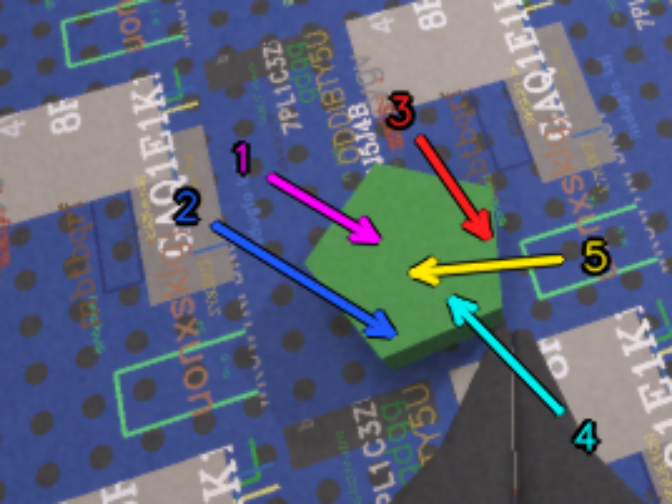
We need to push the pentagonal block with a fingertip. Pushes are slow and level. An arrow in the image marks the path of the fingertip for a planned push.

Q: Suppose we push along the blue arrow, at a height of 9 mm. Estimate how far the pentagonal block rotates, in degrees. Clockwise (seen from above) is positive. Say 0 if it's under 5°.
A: -36
